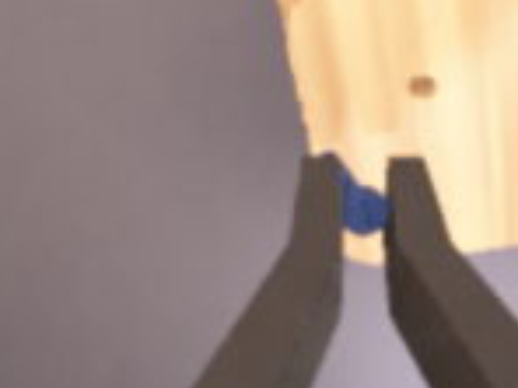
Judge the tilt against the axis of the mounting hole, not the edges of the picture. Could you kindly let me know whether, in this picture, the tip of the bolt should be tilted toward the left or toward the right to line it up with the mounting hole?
The tip should be tilted toward the right.

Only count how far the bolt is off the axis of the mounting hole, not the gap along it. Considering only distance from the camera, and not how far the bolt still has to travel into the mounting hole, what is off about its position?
It is too far from the camera

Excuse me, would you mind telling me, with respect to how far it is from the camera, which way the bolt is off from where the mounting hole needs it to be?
Too far from the camera

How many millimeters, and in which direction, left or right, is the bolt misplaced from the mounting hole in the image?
17.6 mm, left

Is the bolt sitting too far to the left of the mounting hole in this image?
Yes

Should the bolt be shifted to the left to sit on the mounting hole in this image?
No

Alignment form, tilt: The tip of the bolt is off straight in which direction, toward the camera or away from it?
The tip is off straight by 15° away from the camera.

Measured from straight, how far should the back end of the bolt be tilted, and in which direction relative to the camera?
15°, away from the camera
